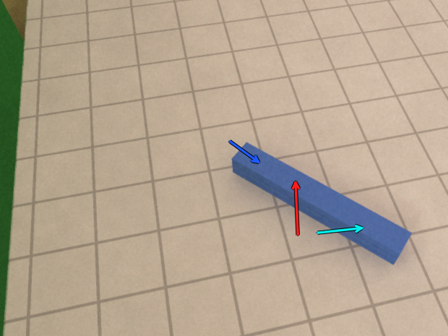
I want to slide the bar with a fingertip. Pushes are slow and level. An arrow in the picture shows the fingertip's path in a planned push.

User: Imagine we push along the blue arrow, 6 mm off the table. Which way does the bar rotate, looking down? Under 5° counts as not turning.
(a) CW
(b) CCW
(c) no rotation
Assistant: c
